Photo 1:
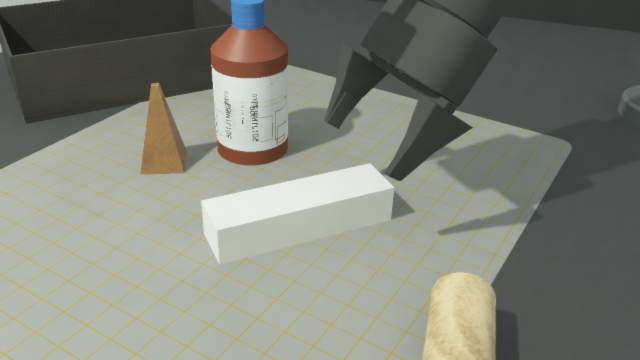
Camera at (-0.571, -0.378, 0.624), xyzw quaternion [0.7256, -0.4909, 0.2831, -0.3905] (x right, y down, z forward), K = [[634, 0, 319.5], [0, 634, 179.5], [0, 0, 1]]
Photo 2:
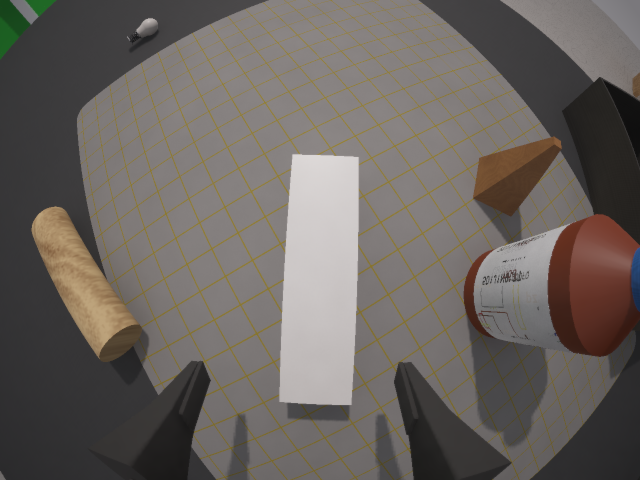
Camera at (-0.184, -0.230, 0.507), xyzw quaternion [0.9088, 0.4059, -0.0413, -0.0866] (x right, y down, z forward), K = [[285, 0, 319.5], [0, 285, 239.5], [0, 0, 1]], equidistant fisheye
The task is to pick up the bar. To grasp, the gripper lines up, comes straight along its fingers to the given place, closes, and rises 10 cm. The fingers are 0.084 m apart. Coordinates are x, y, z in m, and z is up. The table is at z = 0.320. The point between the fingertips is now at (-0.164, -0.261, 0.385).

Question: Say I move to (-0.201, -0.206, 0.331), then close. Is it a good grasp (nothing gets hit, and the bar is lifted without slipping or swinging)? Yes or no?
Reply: Yes

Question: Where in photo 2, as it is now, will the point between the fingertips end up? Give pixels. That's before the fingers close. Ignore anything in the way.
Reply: (333, 248)

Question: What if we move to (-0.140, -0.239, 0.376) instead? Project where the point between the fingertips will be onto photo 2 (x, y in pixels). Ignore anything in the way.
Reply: (370, 376)
